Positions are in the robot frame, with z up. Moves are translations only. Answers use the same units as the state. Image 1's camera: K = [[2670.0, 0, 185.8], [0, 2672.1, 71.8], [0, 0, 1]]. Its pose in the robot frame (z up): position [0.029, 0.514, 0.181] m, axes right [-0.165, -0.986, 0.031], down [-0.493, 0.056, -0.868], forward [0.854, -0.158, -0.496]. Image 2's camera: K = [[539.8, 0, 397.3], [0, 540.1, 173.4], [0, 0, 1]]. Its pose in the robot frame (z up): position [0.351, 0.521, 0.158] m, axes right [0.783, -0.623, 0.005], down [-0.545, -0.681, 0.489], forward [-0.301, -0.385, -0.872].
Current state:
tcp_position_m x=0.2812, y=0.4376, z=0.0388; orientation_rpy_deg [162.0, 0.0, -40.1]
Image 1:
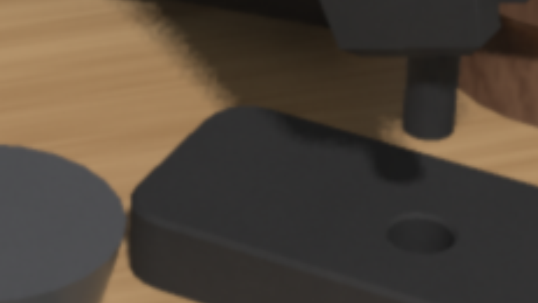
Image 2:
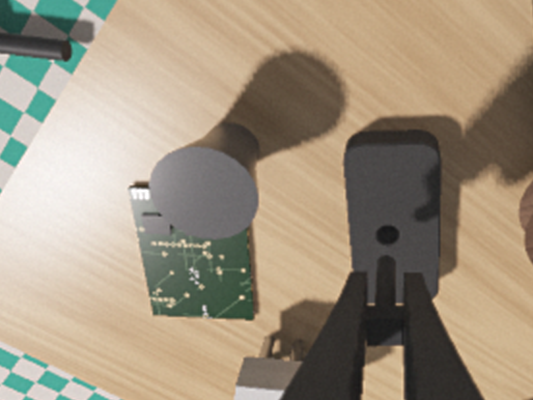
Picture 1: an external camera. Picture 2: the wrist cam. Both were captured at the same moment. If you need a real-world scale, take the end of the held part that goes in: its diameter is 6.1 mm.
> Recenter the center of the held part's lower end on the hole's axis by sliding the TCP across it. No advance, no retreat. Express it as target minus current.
x=0.0004, y=-0.0004, z=0.0000

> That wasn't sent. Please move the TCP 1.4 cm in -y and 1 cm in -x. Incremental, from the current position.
x=-0.0100, y=-0.0140, z=0.0000
